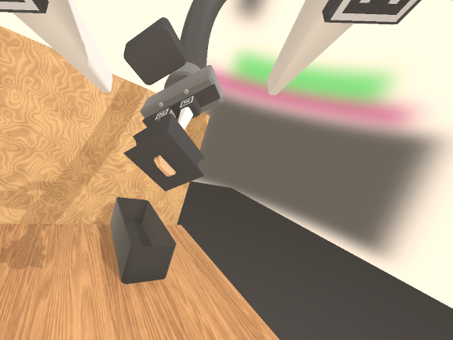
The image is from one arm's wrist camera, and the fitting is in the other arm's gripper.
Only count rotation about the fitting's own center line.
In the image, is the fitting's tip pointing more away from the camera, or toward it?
toward
